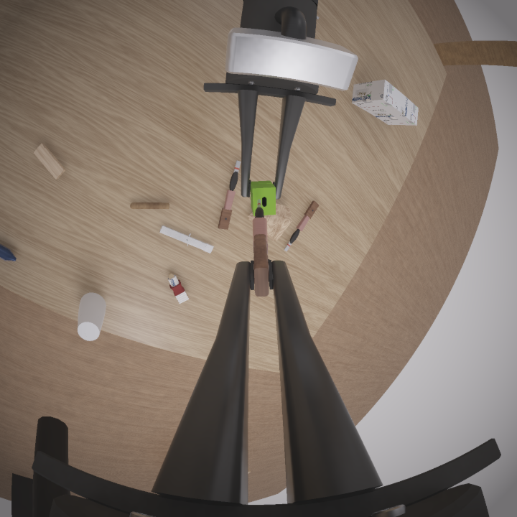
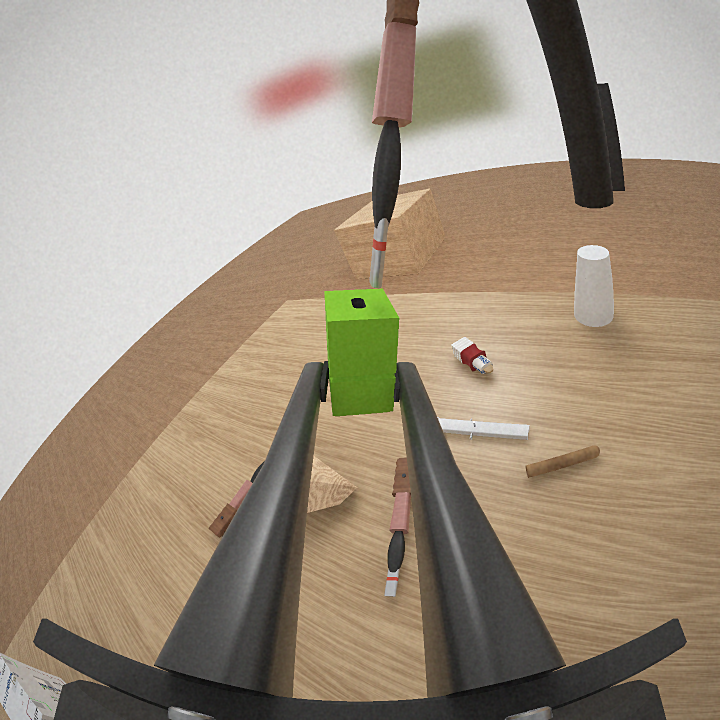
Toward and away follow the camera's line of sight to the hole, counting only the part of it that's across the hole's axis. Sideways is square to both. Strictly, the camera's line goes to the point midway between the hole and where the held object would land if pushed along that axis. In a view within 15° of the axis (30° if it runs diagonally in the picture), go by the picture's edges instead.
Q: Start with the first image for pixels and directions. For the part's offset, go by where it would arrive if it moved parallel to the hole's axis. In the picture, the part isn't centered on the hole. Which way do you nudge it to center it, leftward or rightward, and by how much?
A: Rightward, 4.2 mm

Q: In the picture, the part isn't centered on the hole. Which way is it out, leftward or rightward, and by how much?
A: Leftward, 4.2 mm

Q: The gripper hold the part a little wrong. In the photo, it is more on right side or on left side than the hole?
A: Left side

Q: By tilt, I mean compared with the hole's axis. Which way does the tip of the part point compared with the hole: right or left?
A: Right

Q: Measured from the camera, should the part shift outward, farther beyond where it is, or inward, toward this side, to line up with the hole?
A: Outward

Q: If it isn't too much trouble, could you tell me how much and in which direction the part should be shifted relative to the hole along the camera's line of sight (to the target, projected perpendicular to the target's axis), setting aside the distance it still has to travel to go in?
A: 1.8 mm away from the camera

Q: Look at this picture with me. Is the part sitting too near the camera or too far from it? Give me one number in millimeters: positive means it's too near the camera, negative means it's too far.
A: +1.8 mm
